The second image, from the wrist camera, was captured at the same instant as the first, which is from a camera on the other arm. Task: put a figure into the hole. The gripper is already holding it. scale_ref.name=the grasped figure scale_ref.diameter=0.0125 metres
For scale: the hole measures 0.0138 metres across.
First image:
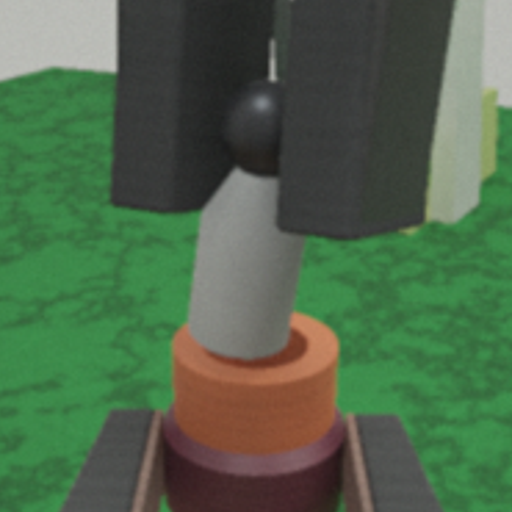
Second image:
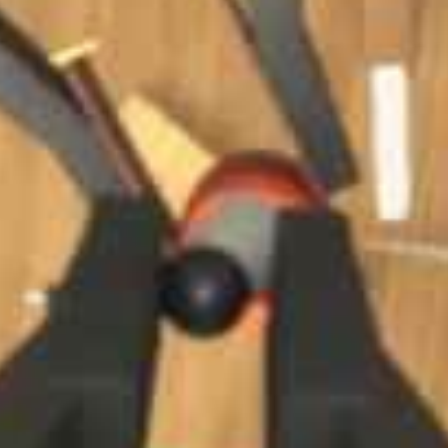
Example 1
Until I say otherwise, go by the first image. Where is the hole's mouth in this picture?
[255, 343]
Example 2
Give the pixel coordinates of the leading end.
[237, 333]
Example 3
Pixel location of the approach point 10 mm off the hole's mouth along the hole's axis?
[256, 271]
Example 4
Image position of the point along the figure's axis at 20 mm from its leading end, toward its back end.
[260, 184]
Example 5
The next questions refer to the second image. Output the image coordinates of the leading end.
[249, 233]
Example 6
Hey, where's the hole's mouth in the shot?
[251, 260]
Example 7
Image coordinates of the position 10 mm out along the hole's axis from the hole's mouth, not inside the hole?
[246, 281]
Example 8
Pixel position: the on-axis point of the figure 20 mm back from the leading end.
[216, 275]
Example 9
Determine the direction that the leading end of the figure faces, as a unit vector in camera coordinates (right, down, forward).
[0.19, -0.31, 0.93]
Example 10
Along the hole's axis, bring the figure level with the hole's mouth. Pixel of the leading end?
[250, 227]
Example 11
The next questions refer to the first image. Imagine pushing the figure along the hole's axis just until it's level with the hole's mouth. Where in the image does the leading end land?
[237, 359]
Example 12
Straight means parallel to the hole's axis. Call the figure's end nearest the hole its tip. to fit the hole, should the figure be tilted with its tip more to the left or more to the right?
right
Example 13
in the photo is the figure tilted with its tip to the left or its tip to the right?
left
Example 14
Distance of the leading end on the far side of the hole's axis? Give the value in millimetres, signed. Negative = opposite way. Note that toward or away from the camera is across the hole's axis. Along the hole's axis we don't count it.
-5
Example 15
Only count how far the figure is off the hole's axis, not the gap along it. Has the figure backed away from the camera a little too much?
No
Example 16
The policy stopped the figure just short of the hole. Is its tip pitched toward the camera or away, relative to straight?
Its tip is pitched away from the camera.
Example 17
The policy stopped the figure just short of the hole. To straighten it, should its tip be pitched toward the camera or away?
Its tip should be pitched toward the camera.
